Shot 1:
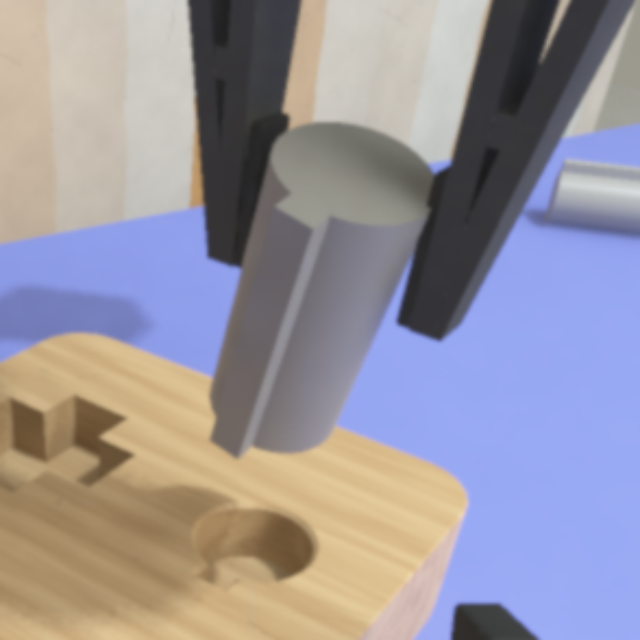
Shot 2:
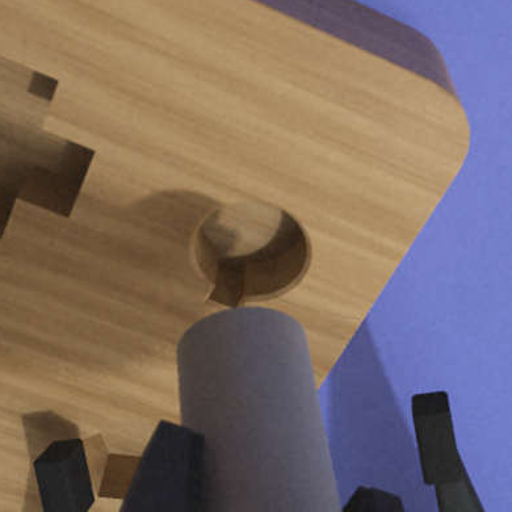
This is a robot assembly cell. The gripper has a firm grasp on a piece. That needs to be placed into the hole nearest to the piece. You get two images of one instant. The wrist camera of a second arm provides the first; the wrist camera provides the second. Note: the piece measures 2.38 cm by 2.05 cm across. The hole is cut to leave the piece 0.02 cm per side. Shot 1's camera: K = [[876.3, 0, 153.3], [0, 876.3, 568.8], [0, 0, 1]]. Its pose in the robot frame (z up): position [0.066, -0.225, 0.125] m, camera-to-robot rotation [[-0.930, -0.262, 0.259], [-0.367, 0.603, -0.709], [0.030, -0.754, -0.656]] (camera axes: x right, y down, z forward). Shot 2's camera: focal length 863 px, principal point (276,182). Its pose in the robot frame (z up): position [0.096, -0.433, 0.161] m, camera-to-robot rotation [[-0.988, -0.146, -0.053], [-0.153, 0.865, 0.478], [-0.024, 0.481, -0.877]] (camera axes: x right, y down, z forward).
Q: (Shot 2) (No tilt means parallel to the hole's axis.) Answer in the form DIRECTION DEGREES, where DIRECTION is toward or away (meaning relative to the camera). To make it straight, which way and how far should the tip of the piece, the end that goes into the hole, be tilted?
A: away 13
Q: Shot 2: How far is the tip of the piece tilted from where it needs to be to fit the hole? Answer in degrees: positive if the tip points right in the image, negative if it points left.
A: -11°
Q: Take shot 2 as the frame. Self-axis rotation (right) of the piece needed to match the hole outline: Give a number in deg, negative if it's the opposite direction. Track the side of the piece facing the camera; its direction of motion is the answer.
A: 0
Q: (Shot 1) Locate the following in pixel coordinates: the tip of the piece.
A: (273,403)
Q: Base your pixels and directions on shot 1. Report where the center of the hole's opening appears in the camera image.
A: (254,539)
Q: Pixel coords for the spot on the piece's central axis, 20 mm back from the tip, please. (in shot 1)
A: (309,302)
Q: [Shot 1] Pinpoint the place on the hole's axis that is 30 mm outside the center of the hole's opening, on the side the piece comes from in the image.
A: (275,389)
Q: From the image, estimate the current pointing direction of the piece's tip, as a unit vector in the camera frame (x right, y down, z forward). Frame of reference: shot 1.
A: [-0.13, 0.54, 0.83]
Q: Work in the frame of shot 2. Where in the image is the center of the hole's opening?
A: (250,252)
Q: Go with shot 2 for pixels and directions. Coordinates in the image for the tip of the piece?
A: (242,348)
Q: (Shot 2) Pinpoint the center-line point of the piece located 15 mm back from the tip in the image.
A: (253,433)
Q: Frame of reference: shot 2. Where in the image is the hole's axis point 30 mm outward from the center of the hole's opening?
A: (240,360)
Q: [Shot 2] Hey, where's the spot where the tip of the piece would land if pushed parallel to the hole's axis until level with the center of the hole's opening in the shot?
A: (250,252)
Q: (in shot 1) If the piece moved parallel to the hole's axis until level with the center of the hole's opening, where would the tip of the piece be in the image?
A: (255,539)
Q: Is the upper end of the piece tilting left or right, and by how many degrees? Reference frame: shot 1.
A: Right, 9 degrees
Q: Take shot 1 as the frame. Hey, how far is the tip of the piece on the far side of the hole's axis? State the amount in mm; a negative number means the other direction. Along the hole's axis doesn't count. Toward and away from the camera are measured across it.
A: 0
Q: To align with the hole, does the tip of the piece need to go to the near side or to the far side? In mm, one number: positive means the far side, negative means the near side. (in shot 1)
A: 0
